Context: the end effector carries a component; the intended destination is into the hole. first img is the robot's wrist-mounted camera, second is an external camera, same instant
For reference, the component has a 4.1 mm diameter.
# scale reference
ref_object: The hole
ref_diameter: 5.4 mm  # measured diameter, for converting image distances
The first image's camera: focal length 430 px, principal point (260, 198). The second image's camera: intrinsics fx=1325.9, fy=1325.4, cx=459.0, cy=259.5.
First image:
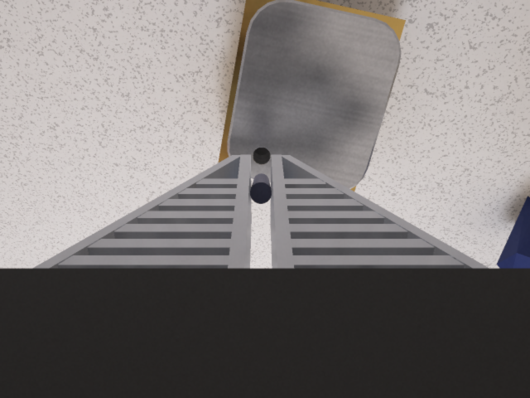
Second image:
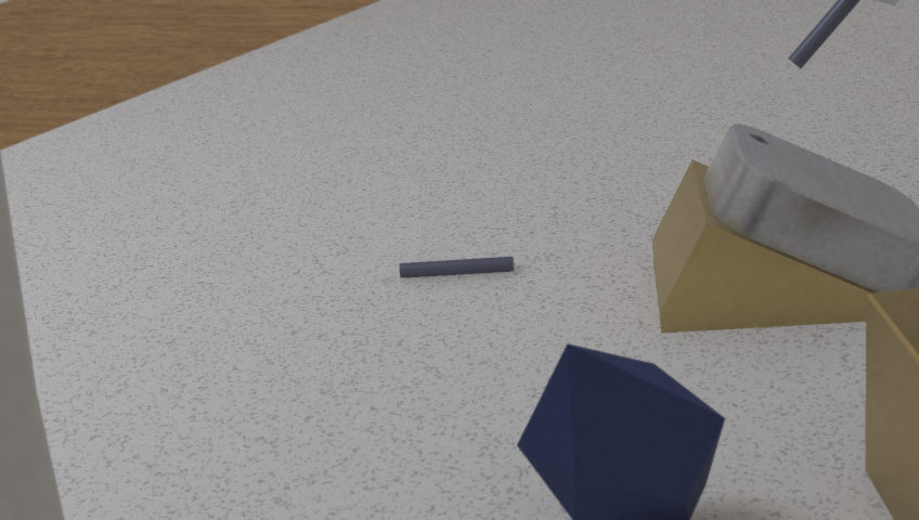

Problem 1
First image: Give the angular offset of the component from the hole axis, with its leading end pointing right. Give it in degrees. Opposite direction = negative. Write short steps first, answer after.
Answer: Leading end at (261, 181)
30 mm back along its center line: (260, 192)
If it were straight, that would be at (261, 231)
The difference has a component of 0.3 px left
At about 5.18 px/mm, that's 0.3 / 5.18 = 0.1 mm
Its rear end leans asin(0.1 / 30) = 0° that way
=> 0
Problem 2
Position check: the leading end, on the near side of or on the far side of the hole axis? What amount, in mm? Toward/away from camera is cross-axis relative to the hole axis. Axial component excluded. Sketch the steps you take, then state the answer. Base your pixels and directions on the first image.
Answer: The first image: leading end at (261, 181), hole at (261, 155)
The second image: leading end at (794, 63), hole at (760, 139)
Let g be the gap along the axis, d the offset away from the first image's camera, and s the offset to the right in the first image
s ≈ -0.1 mm
In the first image it looks 6.6 mm out along the axis: 0.27 g + 0.96 d = 6.6
In the second image it looks 19.8 mm out along the axis: 0.98 g - 0.09 d - 0.19 s = 19.8
Solving: g = 20.3 mm, d = 1.2 mm
=> far side, 1.2 mm
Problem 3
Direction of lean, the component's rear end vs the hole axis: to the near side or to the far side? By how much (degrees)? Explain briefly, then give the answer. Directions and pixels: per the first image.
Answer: If it were straight, the component would be seen about 19° from end-on
It's seen about 4° from end-on
Its rear end leans 19 - 4 = 15° to the near side, so its leading end points to the far side
=> near side, 15°
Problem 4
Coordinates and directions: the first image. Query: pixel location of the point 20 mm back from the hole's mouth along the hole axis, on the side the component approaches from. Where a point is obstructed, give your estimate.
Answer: (261, 176)
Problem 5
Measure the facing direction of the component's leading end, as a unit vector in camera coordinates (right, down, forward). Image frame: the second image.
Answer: [-0.60, 0.74, 0.30]
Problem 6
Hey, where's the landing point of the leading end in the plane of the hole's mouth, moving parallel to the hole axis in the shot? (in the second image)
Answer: (756, 137)
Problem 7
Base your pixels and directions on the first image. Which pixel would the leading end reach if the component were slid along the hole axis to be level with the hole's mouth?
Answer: (261, 159)
